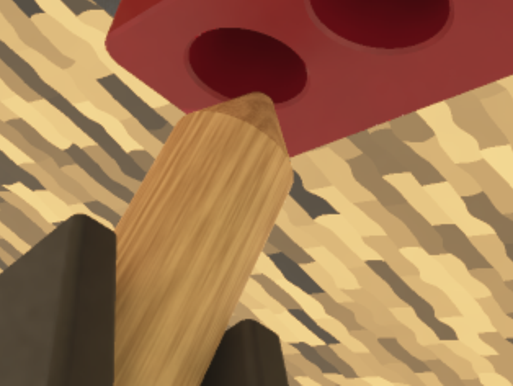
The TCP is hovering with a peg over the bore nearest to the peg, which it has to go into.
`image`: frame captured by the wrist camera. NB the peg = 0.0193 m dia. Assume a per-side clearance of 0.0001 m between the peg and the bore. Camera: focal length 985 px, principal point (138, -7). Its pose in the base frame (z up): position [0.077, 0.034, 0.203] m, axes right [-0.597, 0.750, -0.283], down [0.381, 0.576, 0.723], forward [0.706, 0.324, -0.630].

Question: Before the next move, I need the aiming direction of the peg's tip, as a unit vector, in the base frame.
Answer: [-0.08, 0.16, -0.98]

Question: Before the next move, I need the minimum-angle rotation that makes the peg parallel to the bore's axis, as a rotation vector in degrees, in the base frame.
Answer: [-10, -5, 0]

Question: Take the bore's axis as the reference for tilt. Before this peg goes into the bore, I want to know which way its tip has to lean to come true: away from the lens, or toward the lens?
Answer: Toward the lens

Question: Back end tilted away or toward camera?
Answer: toward

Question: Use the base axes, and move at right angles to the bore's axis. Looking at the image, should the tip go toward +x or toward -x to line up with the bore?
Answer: +x

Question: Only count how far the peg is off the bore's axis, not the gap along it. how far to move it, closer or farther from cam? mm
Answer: farther, 1 mm

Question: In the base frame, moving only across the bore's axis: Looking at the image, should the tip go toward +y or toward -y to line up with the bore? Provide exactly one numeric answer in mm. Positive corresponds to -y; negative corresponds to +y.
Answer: 2

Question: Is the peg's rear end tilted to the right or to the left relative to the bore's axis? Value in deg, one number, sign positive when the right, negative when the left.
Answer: -10

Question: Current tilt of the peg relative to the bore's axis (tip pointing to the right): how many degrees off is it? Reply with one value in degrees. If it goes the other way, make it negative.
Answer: 10
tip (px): (261, 101)
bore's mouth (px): (246, 70)
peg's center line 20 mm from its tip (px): (209, 200)
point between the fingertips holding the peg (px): (139, 312)
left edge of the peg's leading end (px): (249, 96)
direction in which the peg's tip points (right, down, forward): [0.45, -0.65, 0.62]

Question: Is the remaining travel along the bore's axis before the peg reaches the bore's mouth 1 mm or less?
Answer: no
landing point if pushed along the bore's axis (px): (268, 74)
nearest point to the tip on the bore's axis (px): (238, 97)
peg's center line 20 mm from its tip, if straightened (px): (232, 212)
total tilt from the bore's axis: 11 degrees
